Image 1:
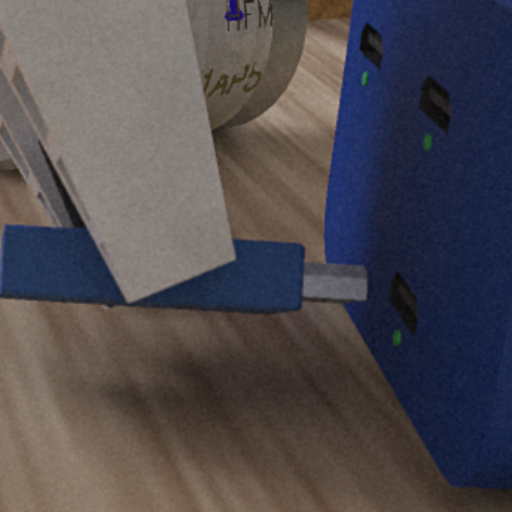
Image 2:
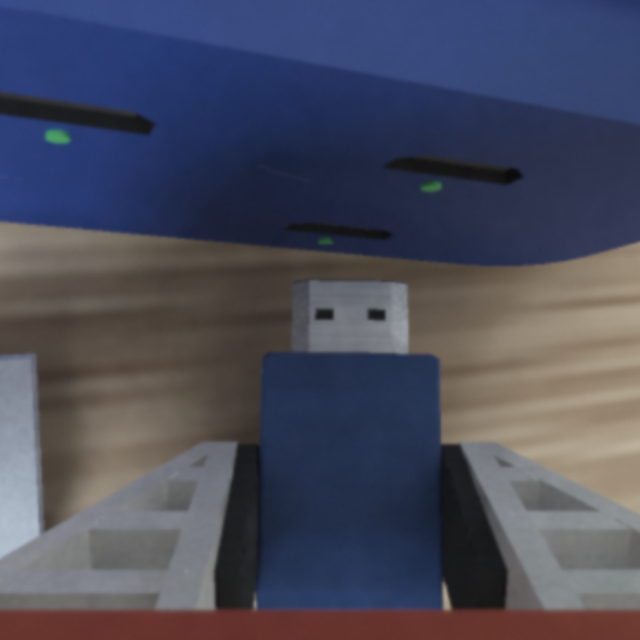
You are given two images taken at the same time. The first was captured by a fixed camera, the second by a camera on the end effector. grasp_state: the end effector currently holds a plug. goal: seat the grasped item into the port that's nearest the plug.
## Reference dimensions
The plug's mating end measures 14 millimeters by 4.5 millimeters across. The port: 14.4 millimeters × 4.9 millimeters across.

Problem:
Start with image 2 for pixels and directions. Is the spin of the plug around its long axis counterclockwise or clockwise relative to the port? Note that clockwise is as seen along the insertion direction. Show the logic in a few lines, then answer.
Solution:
Across its tip, its midline runs from (292, 281) to (407, 283)
Matched to the port, that would run from (296, 277) to (400, 286)
So it's rolled about 22° counterclockwise
Final answer: counterclockwise

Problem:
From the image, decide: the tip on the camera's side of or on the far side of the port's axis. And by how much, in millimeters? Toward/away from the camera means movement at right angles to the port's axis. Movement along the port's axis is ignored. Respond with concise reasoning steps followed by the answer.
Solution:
Image 2: tip at (349, 282), port at (342, 231)
Image 1: tip at (355, 284), port at (404, 301)
Let g be the gap along the axis, d the offset away from image 2's camera, and s the offset to the right in image 2
s ≈ 0.9 mm
In image 2 it looks 6.3 mm out along the axis: 0.97 g + 0.24 d = 6.3
In image 1 it looks -1.8 mm across the axis (down is positive): 1.0 d - 0.09 s = -1.8
Solving: g = 6.9 mm, d = -1.7 mm
Final answer: camera's side, 1.7 mm

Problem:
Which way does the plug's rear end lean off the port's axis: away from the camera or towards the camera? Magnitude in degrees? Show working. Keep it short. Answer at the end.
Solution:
If it were straight, the plug would be seen about 80° from end-on
It's seen about 80° from end-on
Its rear end leans 80 - 80 = 0°
Final answer: 0°
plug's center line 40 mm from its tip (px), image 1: (49, 265)
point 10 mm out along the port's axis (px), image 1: (330, 296)
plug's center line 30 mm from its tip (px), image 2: (348, 538)
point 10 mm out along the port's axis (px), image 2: (342, 309)
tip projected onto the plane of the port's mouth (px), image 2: (349, 227)
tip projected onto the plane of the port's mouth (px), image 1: (406, 287)
